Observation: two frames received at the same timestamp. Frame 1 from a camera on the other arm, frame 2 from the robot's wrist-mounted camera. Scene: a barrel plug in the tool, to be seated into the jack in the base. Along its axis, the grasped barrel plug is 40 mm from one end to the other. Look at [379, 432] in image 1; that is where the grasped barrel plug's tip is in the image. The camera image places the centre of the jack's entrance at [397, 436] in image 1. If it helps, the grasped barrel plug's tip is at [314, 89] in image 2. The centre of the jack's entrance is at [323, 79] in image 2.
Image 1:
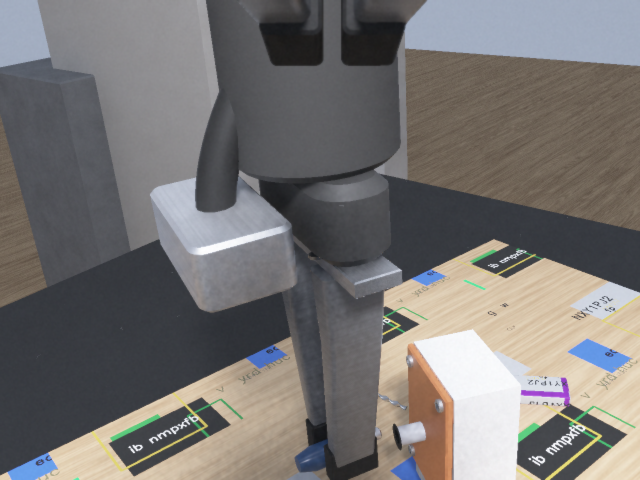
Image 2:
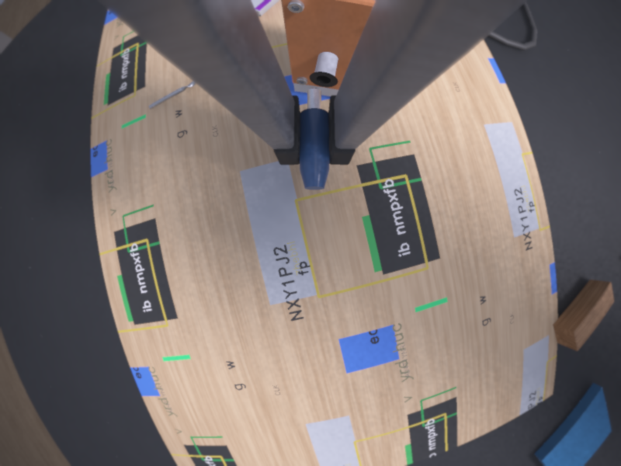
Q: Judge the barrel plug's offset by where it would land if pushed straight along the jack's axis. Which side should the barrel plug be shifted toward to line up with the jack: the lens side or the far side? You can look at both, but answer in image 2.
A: the far side
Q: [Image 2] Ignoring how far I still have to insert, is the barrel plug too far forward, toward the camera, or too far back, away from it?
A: It's too far forward.
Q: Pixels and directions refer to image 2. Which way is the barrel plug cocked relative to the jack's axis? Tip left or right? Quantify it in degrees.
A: Left, 10°
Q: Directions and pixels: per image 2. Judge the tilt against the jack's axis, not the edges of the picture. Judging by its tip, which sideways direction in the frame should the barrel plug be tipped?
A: Right
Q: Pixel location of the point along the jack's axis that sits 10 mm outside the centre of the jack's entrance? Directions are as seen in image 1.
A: [376, 441]
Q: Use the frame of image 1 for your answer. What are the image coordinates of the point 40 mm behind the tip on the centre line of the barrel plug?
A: [298, 464]
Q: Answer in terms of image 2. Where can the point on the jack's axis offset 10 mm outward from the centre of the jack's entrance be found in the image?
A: [319, 99]
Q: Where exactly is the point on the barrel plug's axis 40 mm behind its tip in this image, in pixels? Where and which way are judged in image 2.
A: [314, 187]
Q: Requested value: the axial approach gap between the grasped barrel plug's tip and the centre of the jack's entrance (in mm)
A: 7 mm
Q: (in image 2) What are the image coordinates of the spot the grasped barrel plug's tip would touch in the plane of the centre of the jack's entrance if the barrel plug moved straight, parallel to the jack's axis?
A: [317, 75]
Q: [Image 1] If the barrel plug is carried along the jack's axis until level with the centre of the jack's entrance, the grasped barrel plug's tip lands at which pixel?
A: [395, 428]
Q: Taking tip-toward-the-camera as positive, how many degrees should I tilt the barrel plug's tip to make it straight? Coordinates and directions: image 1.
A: 7 degrees
